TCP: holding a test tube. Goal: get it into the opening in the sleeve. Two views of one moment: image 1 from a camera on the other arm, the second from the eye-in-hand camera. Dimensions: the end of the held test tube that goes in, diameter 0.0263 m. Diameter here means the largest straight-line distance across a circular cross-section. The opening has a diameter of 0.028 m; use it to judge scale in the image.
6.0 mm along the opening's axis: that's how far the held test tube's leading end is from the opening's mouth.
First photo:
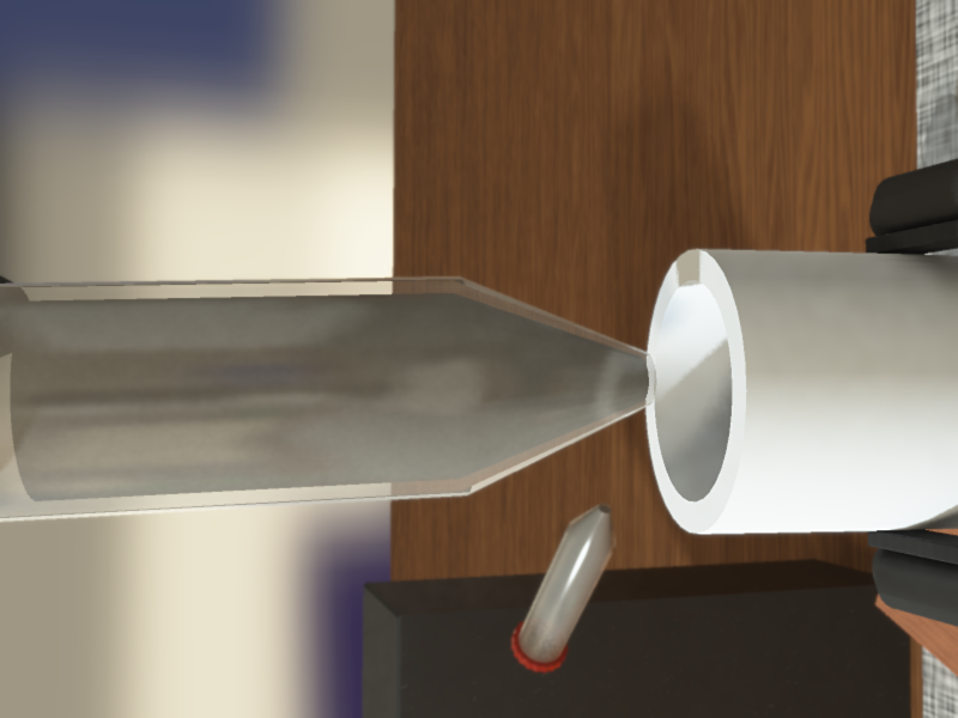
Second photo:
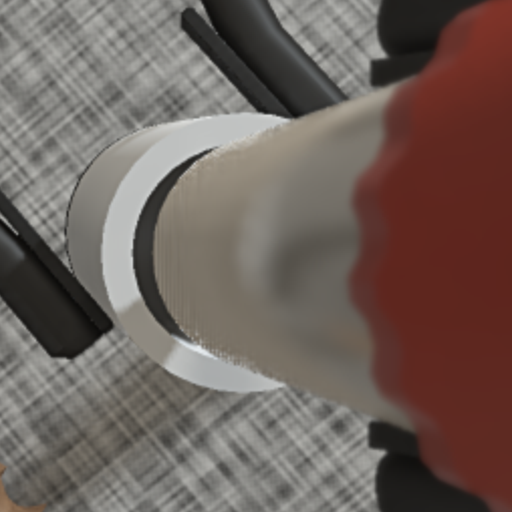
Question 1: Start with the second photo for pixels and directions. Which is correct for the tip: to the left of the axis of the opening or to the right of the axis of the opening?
left

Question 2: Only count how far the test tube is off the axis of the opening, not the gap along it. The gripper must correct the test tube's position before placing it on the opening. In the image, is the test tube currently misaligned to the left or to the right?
To the left

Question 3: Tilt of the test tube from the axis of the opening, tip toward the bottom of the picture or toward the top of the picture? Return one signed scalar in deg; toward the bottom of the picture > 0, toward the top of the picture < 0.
3

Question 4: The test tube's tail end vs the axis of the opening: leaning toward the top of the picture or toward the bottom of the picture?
up

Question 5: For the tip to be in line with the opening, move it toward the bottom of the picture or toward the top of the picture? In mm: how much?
down, 0.3 mm

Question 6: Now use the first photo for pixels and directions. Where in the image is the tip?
[647, 378]

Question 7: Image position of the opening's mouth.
[688, 390]

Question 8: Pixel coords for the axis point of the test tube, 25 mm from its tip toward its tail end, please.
[448, 386]

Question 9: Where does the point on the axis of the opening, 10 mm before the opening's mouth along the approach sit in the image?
[612, 390]

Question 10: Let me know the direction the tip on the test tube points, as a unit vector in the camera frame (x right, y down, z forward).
[0.98, -0.03, 0.18]

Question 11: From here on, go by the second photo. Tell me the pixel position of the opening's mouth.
[244, 252]

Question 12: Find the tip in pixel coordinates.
[234, 252]

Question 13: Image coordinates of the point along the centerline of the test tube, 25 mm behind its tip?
[276, 253]

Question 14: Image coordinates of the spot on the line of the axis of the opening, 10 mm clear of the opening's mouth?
[258, 257]

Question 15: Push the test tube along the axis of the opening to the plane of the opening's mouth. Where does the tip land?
[226, 250]

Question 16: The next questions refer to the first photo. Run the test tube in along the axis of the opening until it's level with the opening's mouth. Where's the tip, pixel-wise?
[693, 379]
